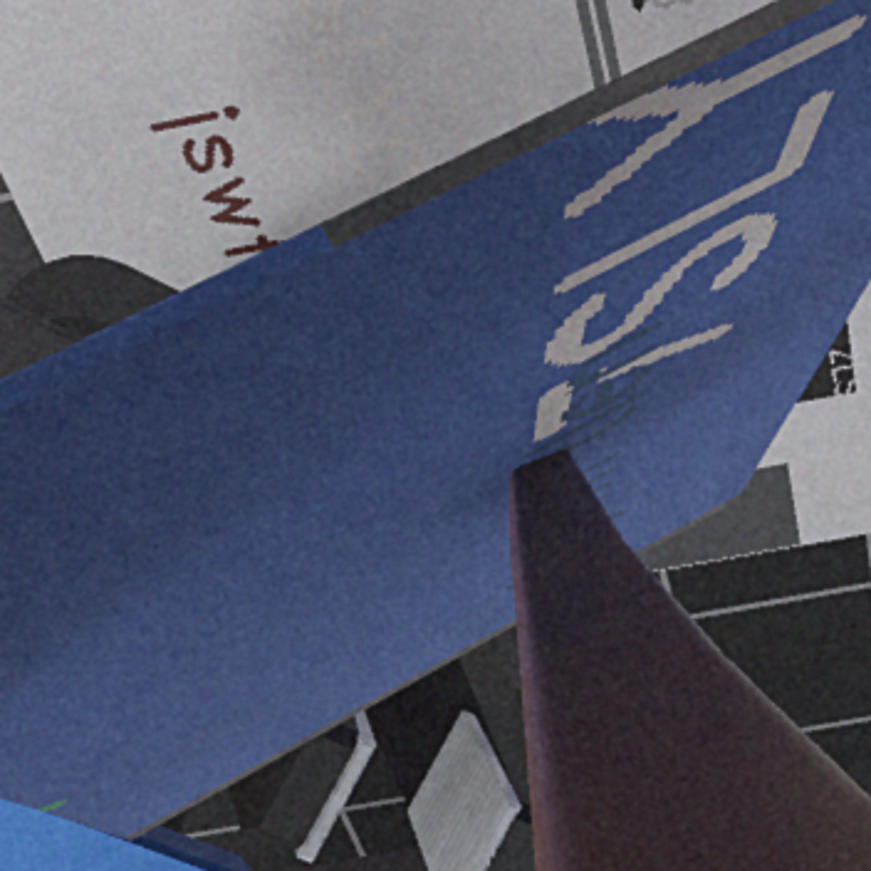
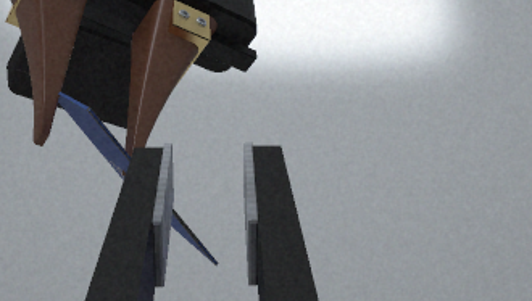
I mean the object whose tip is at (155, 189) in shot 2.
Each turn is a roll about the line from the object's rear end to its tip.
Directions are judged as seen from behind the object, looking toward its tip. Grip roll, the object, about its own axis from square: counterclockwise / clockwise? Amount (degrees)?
Counterclockwise, 28°

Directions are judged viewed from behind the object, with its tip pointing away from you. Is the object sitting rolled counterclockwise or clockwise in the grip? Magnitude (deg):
Counterclockwise, 28°

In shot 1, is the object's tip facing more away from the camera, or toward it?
Away

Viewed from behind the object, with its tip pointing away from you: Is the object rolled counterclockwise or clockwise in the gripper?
Counterclockwise

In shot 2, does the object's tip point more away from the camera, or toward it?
Toward

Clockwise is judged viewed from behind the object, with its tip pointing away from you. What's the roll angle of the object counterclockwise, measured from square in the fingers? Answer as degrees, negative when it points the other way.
28
